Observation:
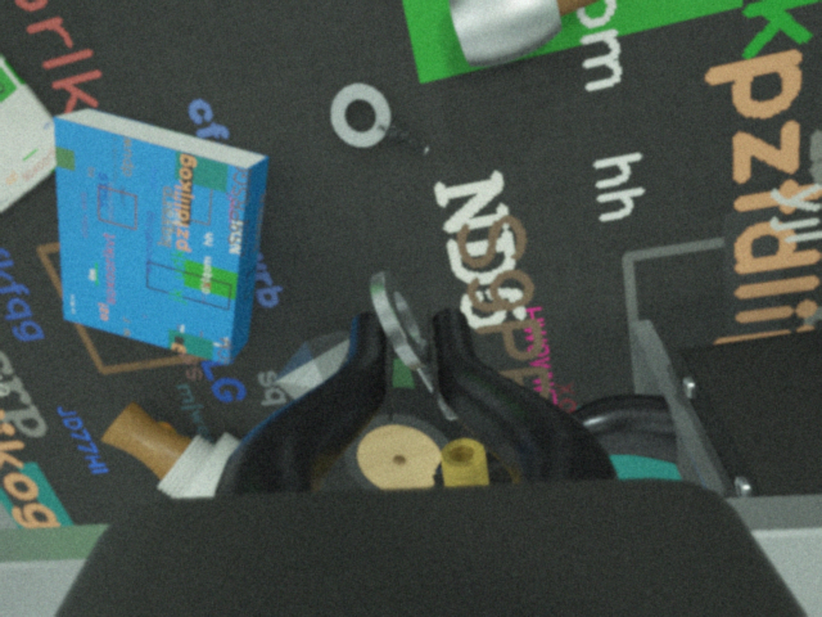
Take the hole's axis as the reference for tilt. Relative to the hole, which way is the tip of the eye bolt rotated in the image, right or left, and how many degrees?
Right, 18 degrees
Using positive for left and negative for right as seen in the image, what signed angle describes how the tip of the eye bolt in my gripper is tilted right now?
-18°
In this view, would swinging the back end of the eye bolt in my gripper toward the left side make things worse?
Yes
